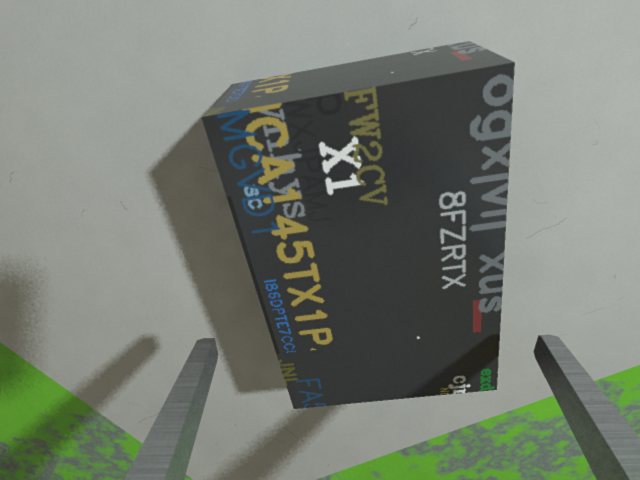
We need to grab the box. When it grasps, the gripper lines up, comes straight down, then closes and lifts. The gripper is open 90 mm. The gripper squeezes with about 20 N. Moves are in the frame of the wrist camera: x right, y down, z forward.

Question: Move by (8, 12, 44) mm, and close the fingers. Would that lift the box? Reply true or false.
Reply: true

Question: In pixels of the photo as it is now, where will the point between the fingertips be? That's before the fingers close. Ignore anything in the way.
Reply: (381, 348)

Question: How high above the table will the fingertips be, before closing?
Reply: 14 mm

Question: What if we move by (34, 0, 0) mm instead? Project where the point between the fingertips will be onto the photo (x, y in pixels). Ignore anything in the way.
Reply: (493, 344)

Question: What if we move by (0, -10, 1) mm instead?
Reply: (373, 308)

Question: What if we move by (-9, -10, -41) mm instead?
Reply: (355, 346)
